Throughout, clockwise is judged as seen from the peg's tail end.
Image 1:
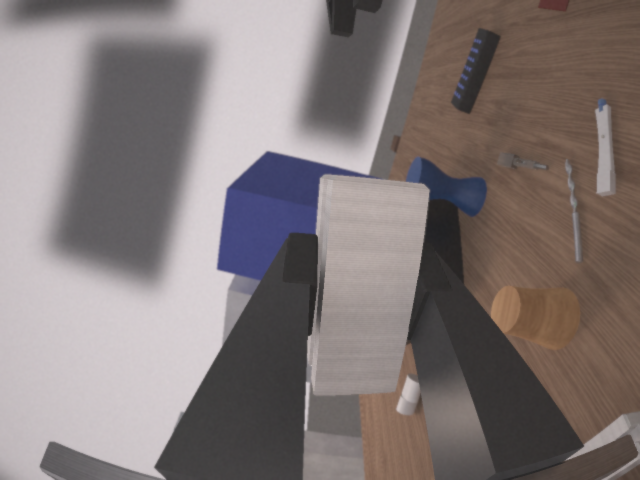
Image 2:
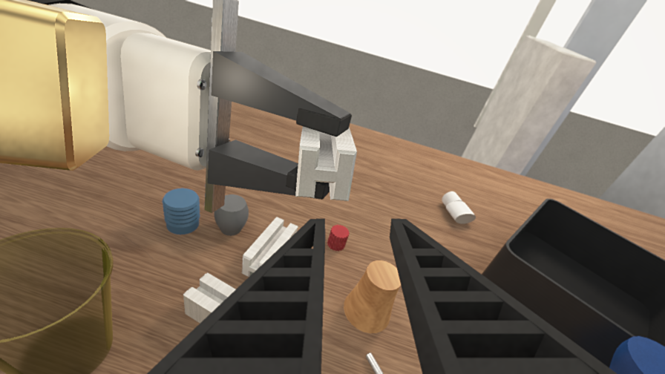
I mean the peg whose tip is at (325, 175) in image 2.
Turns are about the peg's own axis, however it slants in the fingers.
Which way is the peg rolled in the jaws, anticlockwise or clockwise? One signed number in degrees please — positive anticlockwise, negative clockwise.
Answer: -5
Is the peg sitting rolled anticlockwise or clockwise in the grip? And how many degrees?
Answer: 5° clockwise
